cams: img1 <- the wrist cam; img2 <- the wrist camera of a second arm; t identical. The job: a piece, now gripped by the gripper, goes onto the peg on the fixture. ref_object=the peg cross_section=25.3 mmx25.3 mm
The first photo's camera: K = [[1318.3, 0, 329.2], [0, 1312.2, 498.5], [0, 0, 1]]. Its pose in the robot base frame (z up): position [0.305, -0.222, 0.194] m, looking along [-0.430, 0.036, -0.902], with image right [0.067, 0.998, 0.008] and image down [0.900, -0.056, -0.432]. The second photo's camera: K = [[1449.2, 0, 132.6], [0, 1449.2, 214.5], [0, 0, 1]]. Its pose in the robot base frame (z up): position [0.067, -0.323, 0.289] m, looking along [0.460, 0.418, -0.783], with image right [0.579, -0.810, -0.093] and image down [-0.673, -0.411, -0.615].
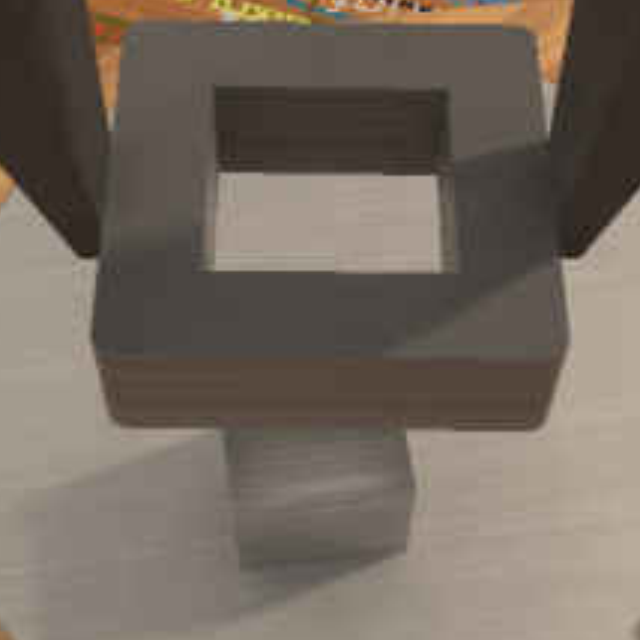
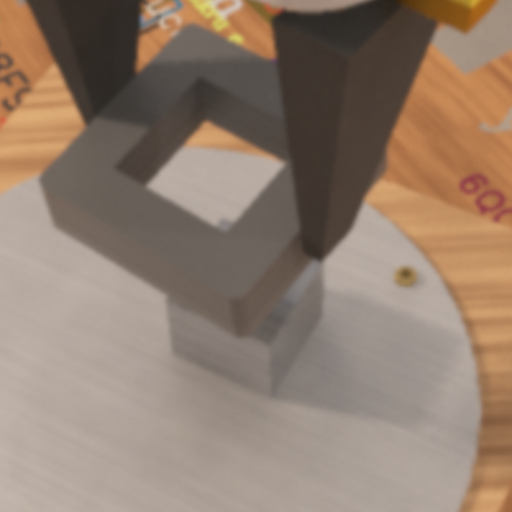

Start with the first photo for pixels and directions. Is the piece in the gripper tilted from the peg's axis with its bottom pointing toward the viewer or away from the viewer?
Toward

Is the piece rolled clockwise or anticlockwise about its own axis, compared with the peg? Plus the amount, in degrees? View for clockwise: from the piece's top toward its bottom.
8.4° clockwise

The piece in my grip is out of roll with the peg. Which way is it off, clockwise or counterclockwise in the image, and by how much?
Clockwise, by 8.4°.

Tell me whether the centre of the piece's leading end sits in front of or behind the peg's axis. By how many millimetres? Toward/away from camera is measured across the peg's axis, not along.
4 mm behind

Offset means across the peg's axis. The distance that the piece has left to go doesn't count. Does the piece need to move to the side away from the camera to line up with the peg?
No
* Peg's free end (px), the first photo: (312, 420)
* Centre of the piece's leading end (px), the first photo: (328, 258)
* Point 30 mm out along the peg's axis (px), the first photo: (311, 298)
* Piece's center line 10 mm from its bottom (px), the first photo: (329, 201)
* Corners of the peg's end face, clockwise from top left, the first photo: (212, 354), (386, 334), (416, 488), (232, 512)
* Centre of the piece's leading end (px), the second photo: (218, 194)
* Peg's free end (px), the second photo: (244, 279)
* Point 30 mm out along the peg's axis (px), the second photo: (240, 192)
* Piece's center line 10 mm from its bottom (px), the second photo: (213, 164)
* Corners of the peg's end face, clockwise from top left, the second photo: (221, 217), (323, 259), (269, 346), (165, 300)
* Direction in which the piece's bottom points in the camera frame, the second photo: [0.14, 0.58, 0.81]
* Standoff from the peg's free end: 32 mm
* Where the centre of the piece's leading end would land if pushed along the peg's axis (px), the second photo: (225, 288)
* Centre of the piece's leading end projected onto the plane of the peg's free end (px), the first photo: (326, 394)

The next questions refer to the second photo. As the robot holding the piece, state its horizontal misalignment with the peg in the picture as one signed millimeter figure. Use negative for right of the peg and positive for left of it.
+4 mm

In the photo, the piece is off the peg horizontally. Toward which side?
The left side

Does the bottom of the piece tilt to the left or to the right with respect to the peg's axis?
Right

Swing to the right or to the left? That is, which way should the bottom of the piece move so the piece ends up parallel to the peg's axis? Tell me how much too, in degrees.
2.9° left
